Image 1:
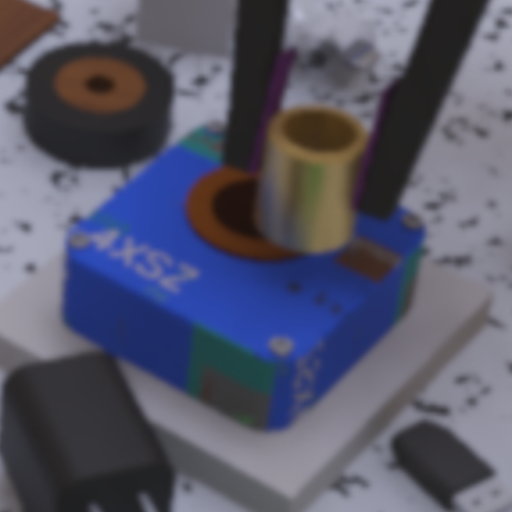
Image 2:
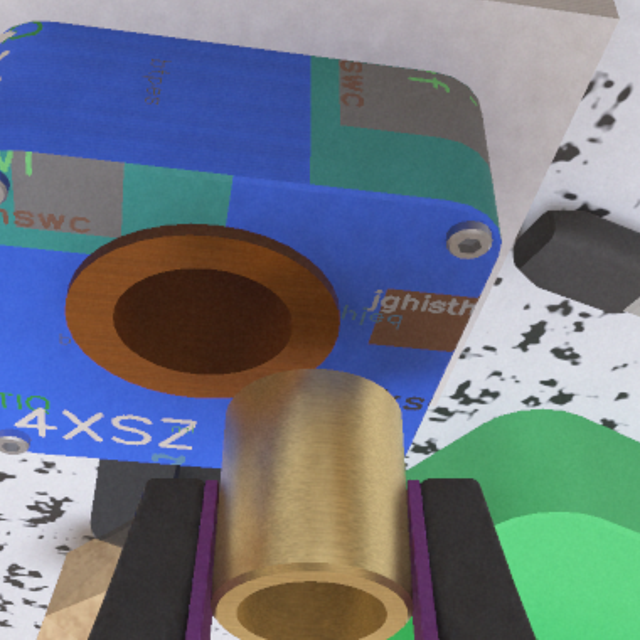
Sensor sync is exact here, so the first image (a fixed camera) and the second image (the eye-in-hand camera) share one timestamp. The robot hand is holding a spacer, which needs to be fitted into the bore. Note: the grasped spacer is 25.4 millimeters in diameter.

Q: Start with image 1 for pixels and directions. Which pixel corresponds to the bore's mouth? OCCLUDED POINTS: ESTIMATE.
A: [259, 208]
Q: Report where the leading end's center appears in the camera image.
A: [304, 221]
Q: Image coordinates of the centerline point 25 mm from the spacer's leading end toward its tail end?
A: [317, 143]
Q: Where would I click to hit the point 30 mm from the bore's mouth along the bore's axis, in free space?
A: [271, 120]
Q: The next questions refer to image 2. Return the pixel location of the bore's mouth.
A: [203, 325]
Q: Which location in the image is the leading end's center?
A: [313, 421]
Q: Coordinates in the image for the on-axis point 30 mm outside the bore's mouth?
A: [186, 521]
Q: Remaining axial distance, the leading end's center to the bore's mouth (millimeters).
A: 10 mm
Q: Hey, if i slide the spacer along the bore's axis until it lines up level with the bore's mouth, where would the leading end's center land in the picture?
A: [313, 364]
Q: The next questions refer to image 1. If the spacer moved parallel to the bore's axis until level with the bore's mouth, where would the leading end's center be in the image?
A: [300, 250]
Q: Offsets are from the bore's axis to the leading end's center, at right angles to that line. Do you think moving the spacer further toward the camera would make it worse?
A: Yes
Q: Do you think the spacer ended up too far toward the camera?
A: Yes
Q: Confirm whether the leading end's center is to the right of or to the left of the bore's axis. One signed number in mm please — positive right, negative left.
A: 12
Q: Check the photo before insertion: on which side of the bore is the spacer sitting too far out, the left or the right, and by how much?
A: The right, 12 mm
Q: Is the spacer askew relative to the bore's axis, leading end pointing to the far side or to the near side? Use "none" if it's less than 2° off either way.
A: Near side
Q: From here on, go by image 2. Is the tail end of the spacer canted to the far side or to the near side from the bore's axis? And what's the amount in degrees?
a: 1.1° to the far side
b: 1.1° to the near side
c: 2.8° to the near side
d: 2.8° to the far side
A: c
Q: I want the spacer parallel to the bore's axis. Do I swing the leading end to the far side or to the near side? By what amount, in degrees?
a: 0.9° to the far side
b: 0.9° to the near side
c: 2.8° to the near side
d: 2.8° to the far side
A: c
